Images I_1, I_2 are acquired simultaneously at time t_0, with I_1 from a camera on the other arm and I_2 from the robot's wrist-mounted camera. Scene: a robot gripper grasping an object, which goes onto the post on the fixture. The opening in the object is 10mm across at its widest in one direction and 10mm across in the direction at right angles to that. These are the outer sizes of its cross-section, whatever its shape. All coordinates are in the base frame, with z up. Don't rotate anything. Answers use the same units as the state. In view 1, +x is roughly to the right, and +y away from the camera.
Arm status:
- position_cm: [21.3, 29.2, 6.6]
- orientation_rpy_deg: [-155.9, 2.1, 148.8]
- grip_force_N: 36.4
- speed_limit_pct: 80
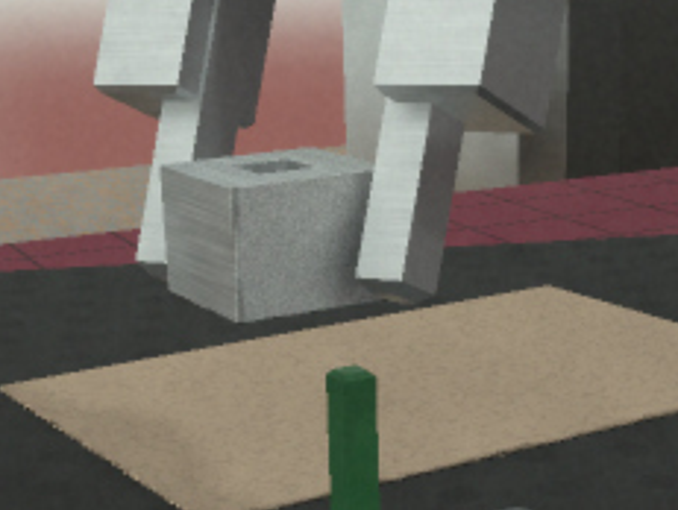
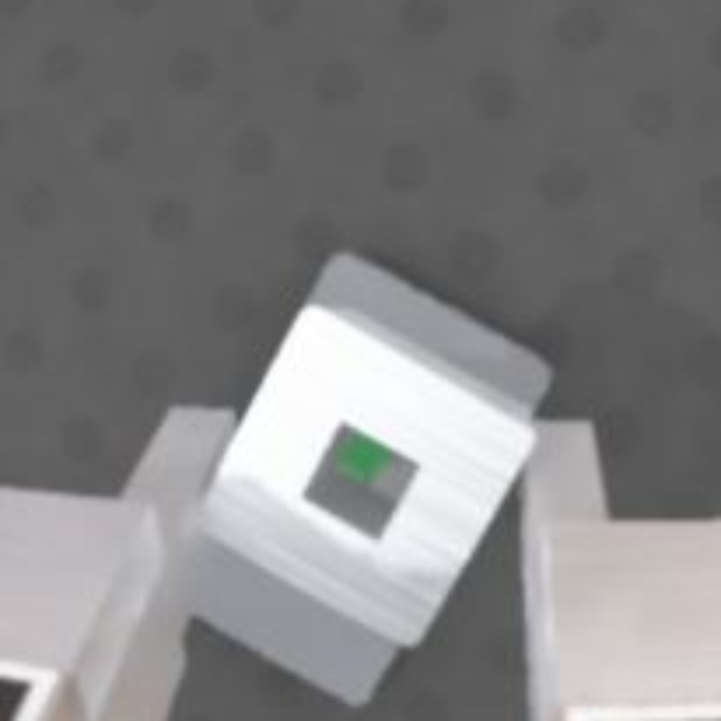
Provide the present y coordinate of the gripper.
29.2
